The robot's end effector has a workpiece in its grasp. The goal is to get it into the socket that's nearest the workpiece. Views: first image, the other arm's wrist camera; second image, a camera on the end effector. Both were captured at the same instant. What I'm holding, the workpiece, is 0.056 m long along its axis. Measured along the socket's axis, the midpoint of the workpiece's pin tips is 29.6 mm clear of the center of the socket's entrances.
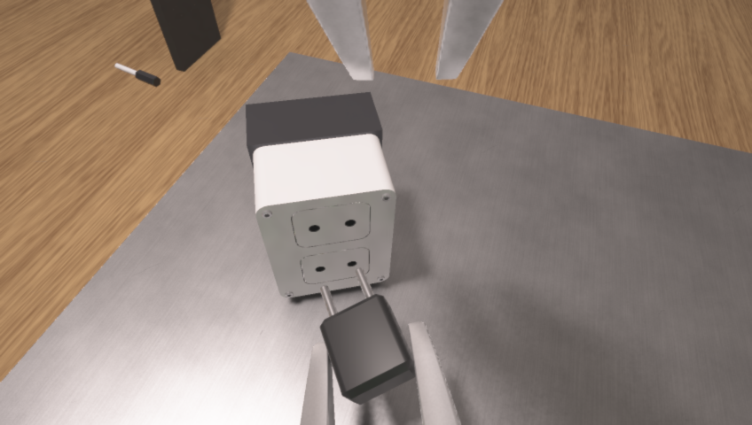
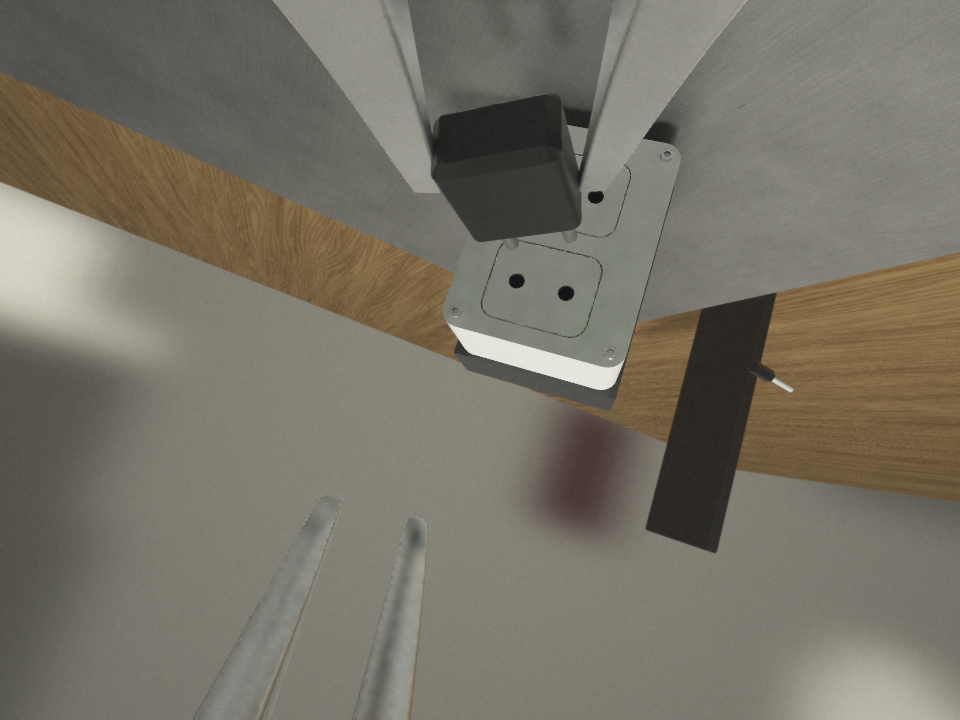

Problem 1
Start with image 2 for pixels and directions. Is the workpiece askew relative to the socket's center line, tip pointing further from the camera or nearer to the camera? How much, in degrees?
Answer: 3 degrees nearer
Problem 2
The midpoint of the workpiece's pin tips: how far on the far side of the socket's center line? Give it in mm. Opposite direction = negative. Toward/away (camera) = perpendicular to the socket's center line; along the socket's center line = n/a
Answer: 4
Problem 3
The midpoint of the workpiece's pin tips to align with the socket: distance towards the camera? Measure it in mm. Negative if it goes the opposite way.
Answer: 4
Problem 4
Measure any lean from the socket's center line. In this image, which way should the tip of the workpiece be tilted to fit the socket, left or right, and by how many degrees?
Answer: Left, 9 degrees
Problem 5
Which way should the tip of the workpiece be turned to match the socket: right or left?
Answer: Left
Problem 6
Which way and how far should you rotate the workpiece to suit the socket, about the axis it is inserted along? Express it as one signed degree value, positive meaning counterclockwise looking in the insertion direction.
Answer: -17°
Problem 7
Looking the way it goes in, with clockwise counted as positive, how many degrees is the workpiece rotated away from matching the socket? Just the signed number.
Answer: -17
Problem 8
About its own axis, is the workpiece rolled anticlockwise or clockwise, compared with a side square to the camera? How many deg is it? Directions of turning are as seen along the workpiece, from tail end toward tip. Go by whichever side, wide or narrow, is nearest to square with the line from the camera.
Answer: 21 degrees clockwise
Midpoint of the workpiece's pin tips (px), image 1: (341, 278)
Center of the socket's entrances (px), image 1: (332, 225)
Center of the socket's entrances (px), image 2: (541, 287)
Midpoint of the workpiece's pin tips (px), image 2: (541, 241)
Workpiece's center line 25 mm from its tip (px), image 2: (522, 200)
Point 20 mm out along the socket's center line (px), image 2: (538, 265)
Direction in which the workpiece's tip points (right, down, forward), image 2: [0.31, 0.27, 0.91]
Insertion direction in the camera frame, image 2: [0.15, 0.24, 0.96]
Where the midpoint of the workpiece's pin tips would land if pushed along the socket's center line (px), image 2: (544, 276)
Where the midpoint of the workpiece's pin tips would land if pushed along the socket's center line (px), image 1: (332, 230)
